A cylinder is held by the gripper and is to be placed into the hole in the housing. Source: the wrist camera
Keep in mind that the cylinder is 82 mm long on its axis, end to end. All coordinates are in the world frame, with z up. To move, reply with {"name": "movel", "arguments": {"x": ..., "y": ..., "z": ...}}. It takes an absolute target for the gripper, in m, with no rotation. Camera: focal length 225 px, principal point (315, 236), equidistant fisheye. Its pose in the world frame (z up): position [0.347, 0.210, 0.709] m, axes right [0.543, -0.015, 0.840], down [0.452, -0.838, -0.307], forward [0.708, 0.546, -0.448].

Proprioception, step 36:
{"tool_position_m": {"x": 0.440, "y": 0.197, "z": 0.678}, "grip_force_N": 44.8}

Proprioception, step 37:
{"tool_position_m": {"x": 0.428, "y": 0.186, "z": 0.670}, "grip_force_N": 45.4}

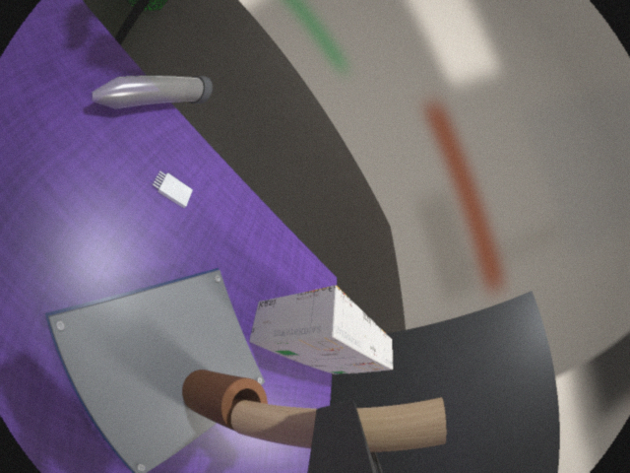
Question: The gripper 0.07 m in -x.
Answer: {"name": "movel", "arguments": {"x": 0.358, "y": 0.186, "z": 0.670}}

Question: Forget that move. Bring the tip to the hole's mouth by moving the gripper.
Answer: {"name": "movel", "arguments": {"x": 0.432, "y": 0.191, "z": 0.667}}
